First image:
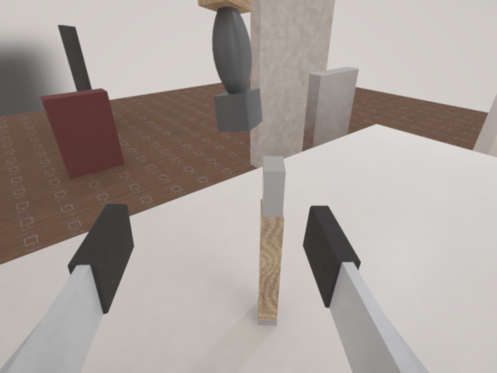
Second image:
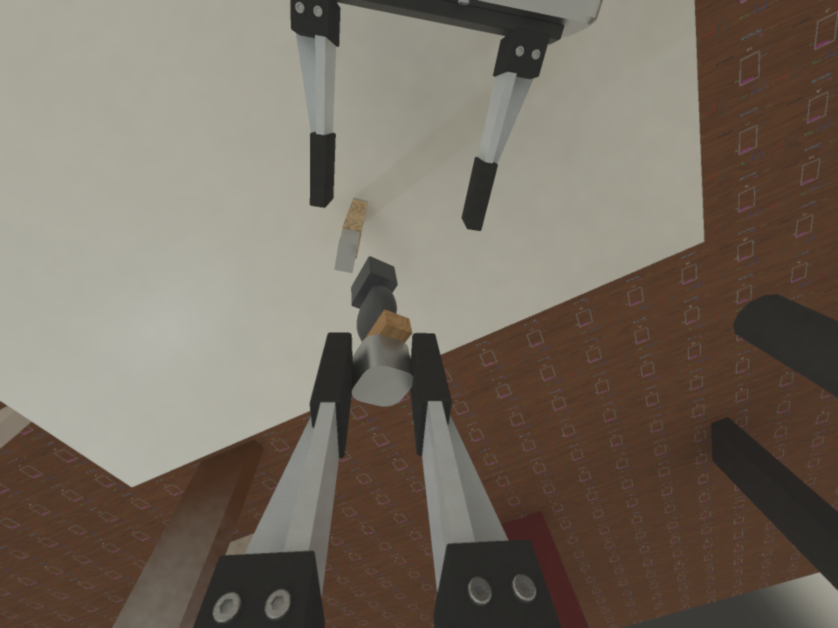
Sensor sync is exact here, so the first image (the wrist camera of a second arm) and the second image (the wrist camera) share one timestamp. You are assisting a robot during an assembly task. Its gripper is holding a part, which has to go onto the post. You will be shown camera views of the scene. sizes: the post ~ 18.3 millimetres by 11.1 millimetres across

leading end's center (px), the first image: (241, 126)
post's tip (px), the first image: (273, 163)
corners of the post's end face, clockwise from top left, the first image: (263, 156), (283, 156), (285, 171), (263, 171)
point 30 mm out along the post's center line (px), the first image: (276, 107)
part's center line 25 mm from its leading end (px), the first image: (235, 73)
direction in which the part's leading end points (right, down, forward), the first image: [0.11, 0.92, 0.37]
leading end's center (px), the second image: (372, 277)
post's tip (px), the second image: (345, 257)
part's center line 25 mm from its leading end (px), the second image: (375, 304)
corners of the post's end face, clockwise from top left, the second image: (338, 241), (357, 245), (352, 273), (334, 269)
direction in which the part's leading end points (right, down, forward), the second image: [-0.15, -0.62, 0.77]
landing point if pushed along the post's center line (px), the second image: (373, 264)
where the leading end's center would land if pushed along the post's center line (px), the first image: (242, 162)
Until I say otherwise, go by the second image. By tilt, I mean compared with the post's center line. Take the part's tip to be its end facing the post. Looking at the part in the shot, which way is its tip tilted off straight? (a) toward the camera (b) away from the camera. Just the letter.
a
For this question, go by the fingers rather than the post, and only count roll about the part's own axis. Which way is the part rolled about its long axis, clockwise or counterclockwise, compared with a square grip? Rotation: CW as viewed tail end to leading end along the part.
clockwise
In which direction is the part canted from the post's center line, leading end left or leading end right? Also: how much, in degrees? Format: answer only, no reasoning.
6.0° left
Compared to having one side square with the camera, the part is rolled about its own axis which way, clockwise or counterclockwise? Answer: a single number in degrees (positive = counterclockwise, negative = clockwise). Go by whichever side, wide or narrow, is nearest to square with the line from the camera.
-31.7
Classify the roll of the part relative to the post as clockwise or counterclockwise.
clockwise
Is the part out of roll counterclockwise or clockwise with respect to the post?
clockwise
